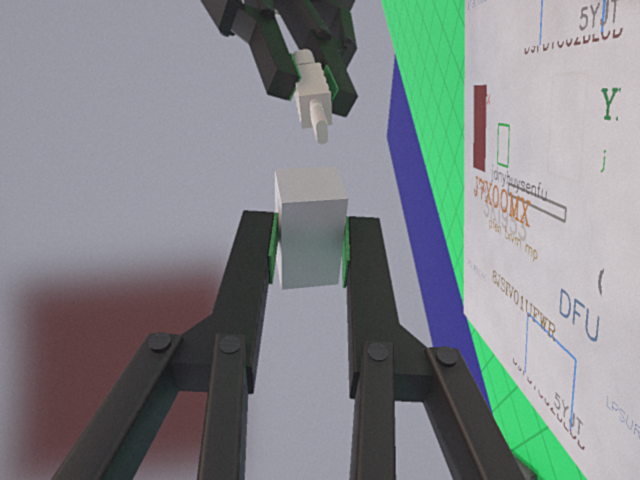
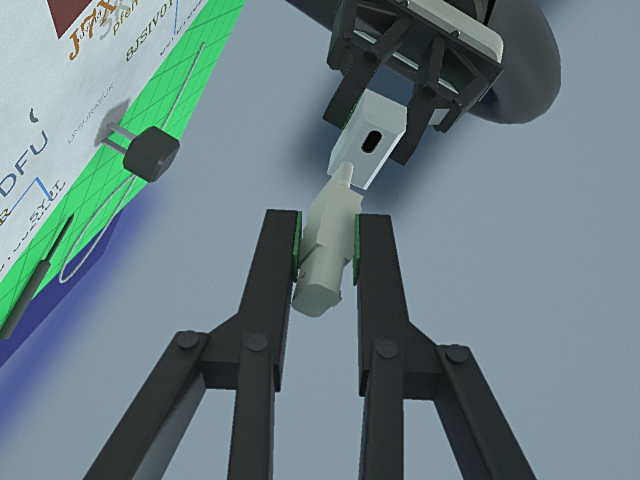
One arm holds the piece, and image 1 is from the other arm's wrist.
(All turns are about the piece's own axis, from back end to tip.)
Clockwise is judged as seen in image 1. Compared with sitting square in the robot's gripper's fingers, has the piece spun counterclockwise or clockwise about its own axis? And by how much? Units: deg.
Counterclockwise, 28.3°
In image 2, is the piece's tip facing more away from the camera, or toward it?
Away
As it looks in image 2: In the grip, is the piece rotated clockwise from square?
Yes
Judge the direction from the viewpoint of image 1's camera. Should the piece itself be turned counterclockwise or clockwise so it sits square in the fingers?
Clockwise
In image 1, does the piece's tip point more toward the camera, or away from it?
Toward
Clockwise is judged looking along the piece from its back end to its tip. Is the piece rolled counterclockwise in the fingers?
No
